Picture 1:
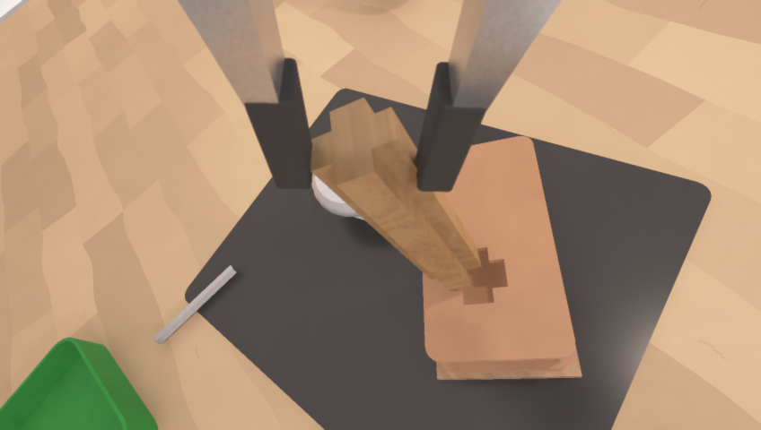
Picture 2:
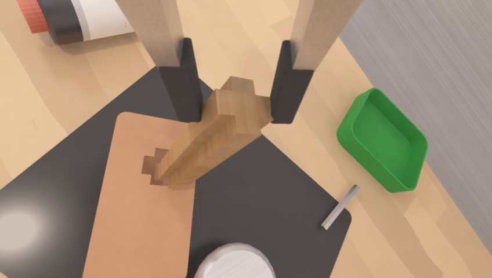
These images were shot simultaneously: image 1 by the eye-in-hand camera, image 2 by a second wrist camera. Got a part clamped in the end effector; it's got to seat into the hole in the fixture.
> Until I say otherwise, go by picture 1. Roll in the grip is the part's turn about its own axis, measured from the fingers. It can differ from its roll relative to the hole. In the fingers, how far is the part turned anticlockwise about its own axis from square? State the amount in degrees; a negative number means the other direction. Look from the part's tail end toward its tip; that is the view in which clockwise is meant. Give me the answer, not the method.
+8
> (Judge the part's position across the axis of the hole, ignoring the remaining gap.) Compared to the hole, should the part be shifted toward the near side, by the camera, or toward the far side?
Toward the near side, 6.9 mm.
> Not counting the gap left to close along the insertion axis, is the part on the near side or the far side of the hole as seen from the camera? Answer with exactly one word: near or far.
far
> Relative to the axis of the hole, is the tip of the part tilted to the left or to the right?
right
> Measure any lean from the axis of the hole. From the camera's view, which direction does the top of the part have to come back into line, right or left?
Right
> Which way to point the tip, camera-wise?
Toward the camera.
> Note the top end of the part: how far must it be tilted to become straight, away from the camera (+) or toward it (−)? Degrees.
2°
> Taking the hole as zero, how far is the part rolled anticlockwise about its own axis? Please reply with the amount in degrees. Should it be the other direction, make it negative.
+8
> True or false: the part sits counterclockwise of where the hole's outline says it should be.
True.
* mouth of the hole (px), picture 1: [475, 275]
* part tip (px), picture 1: [453, 262]
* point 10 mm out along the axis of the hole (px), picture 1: [472, 268]
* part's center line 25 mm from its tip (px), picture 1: [438, 245]
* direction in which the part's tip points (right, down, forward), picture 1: [0.41, 0.41, 0.82]
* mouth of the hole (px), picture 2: [162, 166]
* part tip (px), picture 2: [175, 171]
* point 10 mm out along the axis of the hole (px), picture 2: [164, 163]
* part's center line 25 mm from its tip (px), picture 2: [185, 162]
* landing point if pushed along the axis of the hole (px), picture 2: [173, 173]
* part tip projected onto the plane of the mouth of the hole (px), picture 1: [456, 268]
